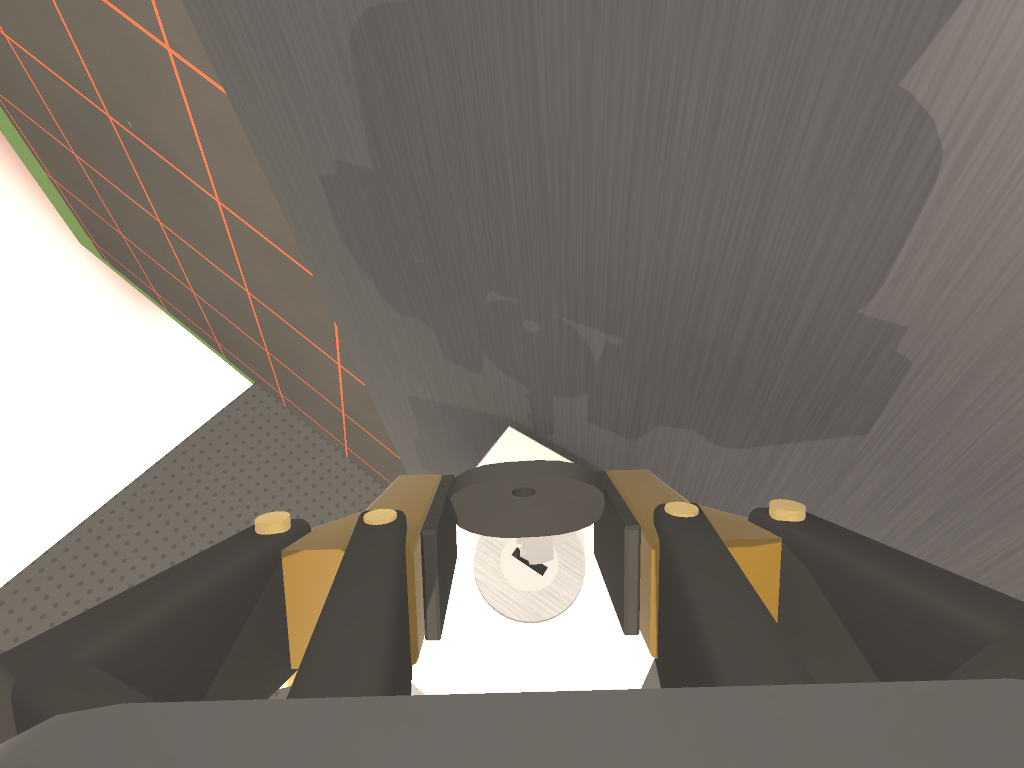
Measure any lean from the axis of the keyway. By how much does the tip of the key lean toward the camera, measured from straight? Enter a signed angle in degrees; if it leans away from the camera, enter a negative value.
-2.3°
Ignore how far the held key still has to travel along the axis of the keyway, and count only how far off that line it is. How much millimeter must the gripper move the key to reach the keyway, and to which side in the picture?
1 mm to the left
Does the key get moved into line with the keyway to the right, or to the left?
left
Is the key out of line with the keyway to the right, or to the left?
right
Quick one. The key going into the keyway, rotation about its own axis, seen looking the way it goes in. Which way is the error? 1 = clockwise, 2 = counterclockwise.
2
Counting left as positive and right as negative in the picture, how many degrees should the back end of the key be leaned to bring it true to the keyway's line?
-4.3°
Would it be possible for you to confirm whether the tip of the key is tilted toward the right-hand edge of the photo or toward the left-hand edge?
It is tilted toward the right-hand edge.
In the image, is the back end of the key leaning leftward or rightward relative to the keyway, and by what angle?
Leftward, 4.3°
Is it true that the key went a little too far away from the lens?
No
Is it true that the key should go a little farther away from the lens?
Yes
